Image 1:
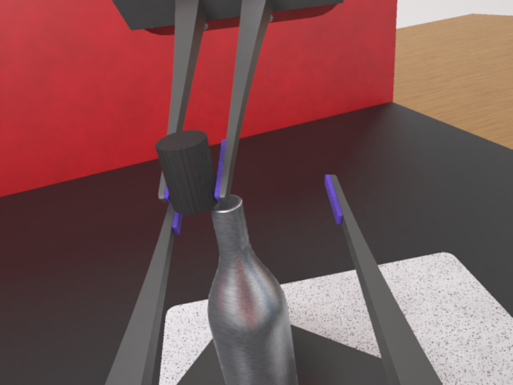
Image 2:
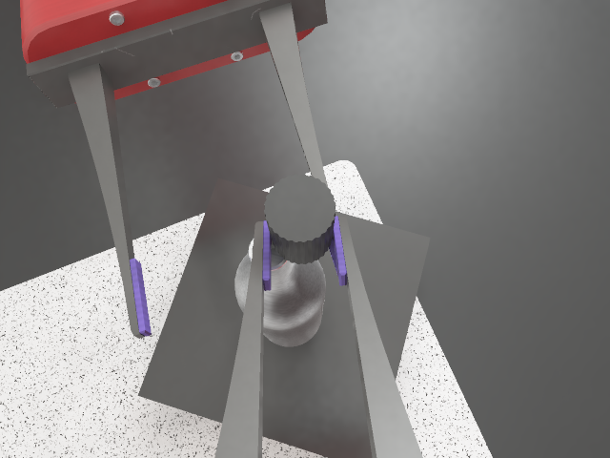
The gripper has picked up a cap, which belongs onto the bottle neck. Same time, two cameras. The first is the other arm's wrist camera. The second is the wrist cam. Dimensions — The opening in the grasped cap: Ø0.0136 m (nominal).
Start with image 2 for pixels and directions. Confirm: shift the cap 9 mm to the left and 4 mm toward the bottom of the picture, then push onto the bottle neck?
Yes. It's already straight, so go ahead.
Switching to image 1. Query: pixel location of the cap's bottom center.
[196, 201]
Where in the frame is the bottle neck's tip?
[225, 202]
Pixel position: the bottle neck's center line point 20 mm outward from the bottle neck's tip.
[215, 152]
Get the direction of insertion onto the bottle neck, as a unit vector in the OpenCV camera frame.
[0.13, 0.86, 0.49]
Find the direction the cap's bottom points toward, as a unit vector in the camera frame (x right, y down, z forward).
[0.13, 0.86, 0.49]
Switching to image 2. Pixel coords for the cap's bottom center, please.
[301, 234]
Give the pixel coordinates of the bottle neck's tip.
[269, 250]
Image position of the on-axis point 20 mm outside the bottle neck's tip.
[263, 230]
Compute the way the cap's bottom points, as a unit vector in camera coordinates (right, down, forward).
[0.01, 0.28, 0.96]
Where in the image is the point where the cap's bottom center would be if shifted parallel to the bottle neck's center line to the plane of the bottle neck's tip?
[302, 237]
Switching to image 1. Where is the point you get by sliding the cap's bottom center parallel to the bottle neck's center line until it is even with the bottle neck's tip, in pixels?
[198, 207]
